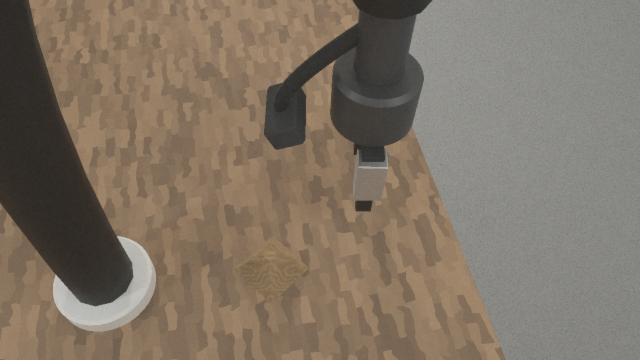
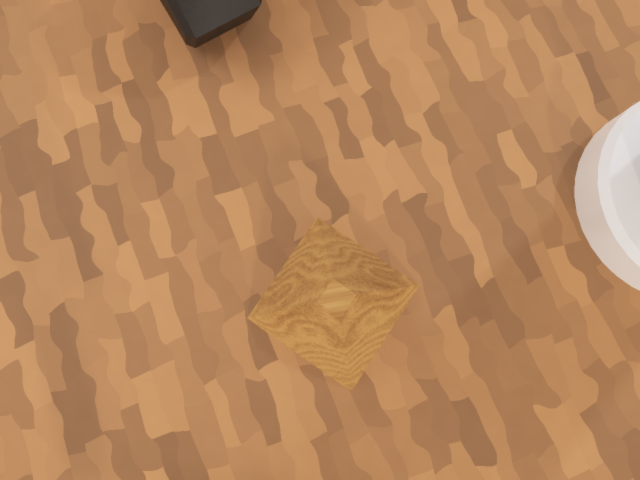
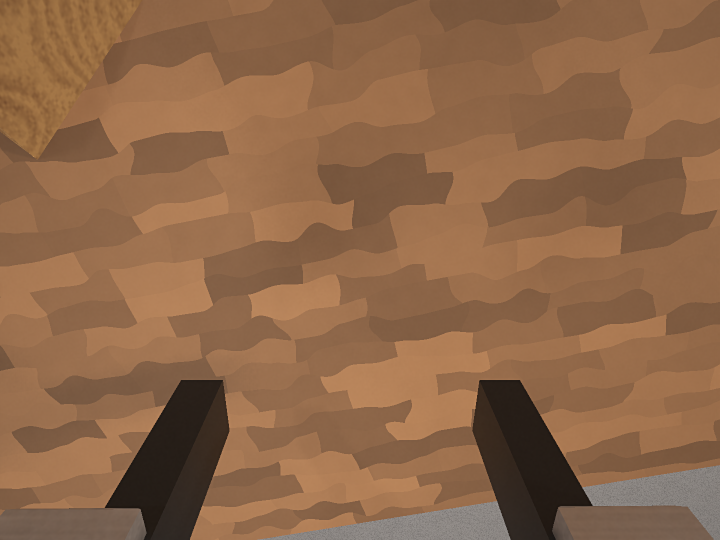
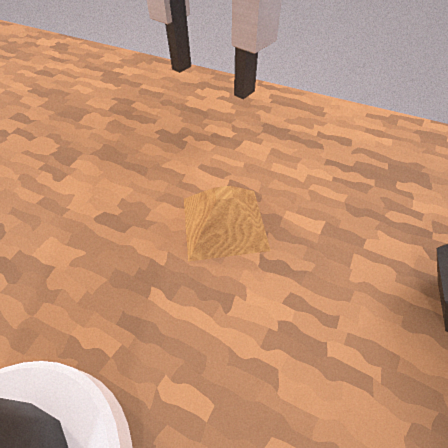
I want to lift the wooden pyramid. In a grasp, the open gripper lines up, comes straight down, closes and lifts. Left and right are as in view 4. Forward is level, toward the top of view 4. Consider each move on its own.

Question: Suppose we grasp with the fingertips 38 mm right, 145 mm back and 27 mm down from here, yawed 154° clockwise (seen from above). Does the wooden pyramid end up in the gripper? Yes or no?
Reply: No

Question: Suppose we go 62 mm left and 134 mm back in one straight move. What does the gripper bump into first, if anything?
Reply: Nothing
